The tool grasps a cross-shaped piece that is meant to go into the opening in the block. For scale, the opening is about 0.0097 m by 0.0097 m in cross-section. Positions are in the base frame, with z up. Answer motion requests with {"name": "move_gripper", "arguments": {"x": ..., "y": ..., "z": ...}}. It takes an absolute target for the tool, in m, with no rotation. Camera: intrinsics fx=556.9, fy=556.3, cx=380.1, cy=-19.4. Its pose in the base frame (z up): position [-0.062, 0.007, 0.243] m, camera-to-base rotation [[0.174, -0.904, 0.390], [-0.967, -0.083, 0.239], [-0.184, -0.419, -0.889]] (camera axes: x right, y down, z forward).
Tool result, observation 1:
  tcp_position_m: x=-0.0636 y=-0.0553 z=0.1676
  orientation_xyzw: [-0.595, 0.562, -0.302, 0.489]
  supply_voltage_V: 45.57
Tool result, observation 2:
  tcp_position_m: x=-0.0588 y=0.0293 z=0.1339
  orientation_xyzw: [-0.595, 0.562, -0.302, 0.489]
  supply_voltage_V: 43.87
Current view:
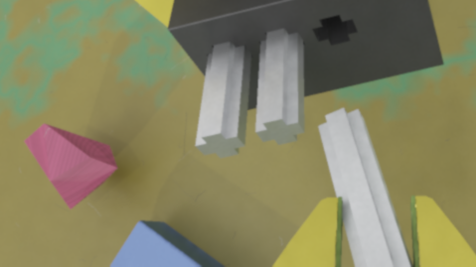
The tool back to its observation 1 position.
{"name": "move_gripper", "arguments": {"x": -0.0636, "y": -0.0553, "z": 0.1676}}

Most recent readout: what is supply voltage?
43.87 V
